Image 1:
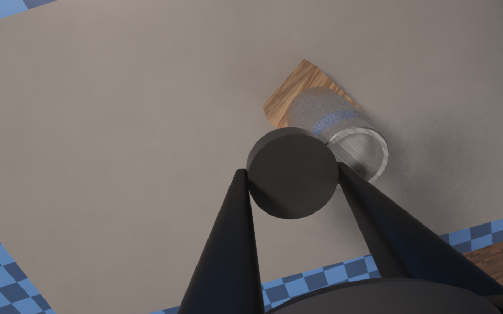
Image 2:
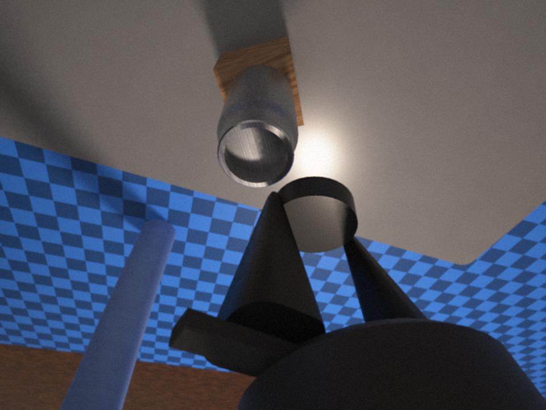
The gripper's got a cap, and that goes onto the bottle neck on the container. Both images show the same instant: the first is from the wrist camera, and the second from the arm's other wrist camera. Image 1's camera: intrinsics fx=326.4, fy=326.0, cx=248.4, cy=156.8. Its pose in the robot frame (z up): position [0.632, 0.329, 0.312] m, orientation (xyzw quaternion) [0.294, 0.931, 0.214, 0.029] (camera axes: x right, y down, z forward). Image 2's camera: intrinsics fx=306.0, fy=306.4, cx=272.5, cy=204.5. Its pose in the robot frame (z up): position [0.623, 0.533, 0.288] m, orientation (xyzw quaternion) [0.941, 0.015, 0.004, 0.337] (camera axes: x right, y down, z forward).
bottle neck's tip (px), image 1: [354, 160]
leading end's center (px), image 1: [288, 168]
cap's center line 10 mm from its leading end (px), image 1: [291, 174]
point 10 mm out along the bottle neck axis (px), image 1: [360, 168]
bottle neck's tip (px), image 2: [255, 157]
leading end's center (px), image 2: [313, 207]
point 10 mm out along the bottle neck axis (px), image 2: [255, 166]
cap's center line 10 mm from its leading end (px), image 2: [313, 219]
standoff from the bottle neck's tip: 12 mm
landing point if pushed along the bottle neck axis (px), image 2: [311, 195]
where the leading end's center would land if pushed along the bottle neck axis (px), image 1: [284, 159]
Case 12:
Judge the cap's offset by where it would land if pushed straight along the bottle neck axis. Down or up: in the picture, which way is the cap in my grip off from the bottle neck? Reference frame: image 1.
up
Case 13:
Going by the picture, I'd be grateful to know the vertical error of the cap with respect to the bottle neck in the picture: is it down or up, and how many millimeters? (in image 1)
Up, 2 mm
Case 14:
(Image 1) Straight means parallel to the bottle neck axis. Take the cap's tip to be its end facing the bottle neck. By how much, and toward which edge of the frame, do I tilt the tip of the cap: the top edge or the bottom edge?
6° toward the top edge
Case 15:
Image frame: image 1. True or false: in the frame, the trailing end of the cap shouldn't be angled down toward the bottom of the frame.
False
